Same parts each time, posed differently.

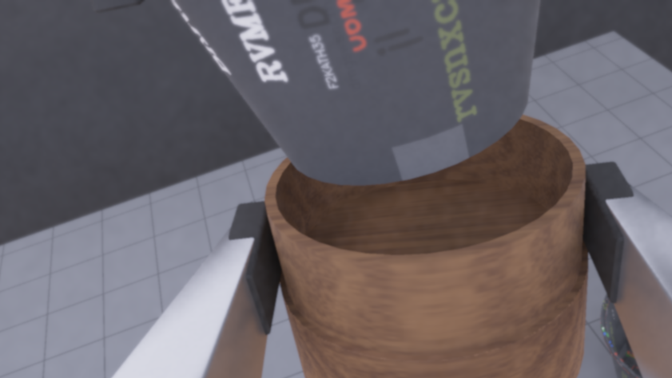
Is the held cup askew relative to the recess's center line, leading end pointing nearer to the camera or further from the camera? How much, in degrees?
3.4 deg further
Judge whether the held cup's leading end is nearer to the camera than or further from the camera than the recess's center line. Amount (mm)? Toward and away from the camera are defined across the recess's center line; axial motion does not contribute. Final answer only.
5.7 mm further
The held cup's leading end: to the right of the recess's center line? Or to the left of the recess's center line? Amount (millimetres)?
2.1 mm left
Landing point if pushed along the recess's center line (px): (408, 157)
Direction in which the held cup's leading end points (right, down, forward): [0.27, 0.79, 0.54]

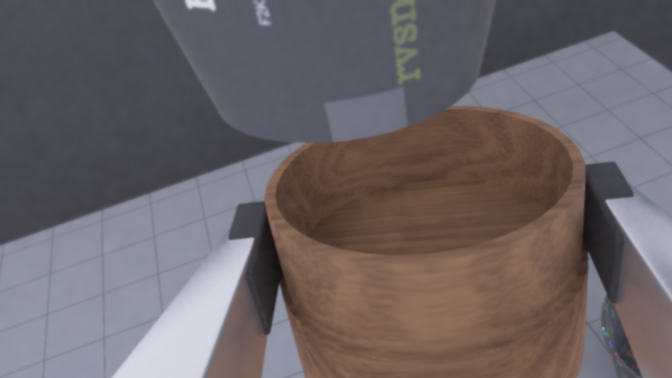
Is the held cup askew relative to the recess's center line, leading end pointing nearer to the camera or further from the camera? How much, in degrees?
4.2 deg further
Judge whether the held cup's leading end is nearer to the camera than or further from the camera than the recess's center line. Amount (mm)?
1.4 mm further
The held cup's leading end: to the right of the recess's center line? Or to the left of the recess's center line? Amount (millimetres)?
12.6 mm left
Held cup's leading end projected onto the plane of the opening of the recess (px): (362, 173)
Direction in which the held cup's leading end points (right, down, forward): [0.13, 0.81, 0.57]

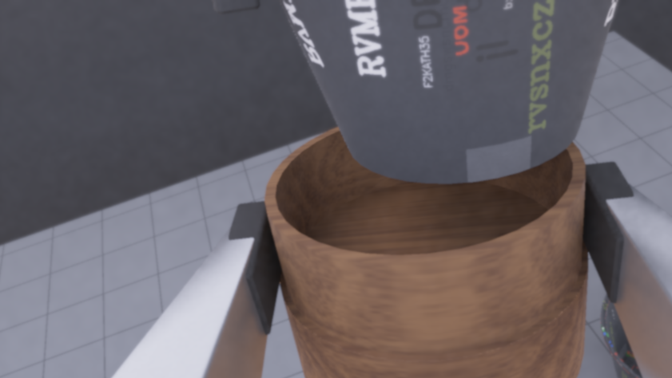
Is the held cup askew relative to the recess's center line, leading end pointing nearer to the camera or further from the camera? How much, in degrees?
0.2 deg further
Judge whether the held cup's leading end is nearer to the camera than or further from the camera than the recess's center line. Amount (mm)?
14.7 mm further
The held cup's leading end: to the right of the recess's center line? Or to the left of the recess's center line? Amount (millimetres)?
10.1 mm right
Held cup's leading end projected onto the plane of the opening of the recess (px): (460, 135)
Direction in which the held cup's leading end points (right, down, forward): [0.16, 0.85, 0.51]

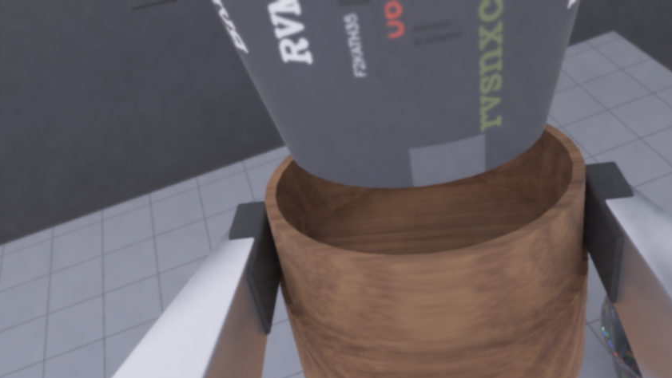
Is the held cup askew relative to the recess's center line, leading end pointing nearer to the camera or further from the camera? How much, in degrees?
0.0 deg
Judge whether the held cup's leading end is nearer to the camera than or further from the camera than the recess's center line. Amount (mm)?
0.0 mm
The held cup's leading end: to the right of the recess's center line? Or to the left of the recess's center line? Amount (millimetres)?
0.0 mm
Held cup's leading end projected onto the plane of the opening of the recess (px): (419, 168)
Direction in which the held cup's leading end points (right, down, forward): [0.15, 0.85, 0.51]

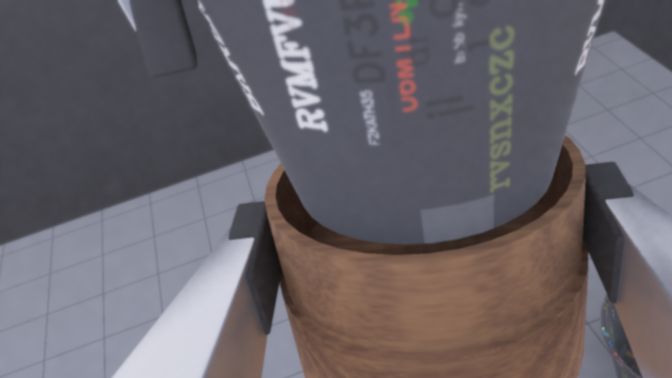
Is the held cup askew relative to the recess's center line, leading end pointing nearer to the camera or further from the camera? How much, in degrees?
0.1 deg nearer
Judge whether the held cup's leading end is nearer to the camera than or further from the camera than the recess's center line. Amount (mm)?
2.6 mm nearer
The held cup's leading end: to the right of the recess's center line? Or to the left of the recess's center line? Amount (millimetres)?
0.8 mm right
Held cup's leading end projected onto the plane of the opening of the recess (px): (423, 173)
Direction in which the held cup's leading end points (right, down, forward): [0.15, 0.85, 0.51]

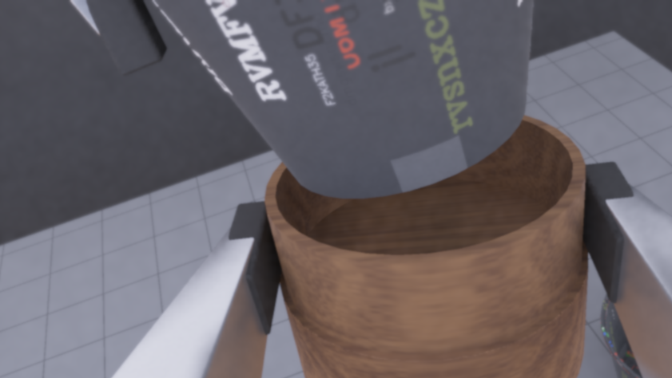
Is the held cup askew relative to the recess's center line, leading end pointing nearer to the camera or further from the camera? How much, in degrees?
2.3 deg further
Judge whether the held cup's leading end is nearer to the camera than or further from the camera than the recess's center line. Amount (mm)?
6.5 mm further
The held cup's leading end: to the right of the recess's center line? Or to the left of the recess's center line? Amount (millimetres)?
2.3 mm left
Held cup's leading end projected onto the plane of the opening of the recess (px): (407, 156)
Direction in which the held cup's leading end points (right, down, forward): [0.31, 0.80, 0.52]

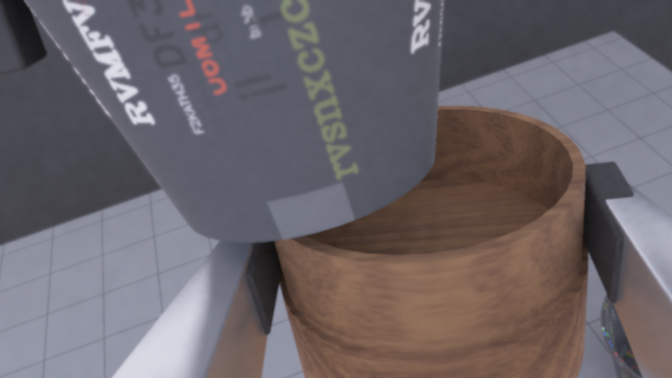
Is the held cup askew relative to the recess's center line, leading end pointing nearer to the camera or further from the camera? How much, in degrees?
5.7 deg nearer
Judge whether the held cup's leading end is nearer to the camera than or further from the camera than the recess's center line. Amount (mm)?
3.9 mm nearer
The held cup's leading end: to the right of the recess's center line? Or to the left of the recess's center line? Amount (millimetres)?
23.7 mm left
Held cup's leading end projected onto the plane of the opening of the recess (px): (313, 193)
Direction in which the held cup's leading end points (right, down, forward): [0.22, 0.88, 0.42]

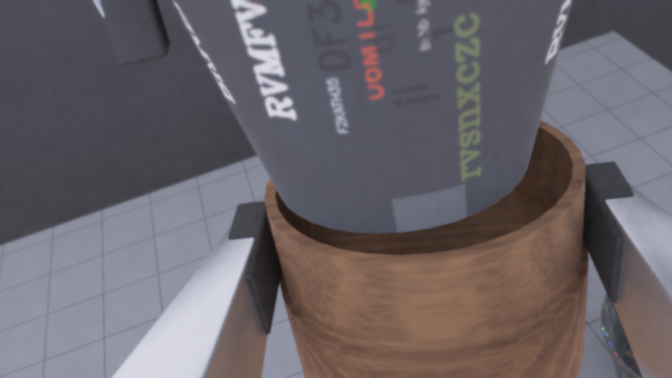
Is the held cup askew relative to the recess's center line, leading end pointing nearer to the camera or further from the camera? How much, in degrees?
0.4 deg further
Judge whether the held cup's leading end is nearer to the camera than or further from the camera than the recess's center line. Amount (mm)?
1.5 mm nearer
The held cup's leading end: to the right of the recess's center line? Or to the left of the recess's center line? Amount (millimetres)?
3.9 mm left
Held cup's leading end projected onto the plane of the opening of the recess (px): (401, 173)
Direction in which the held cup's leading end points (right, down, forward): [0.14, 0.85, 0.51]
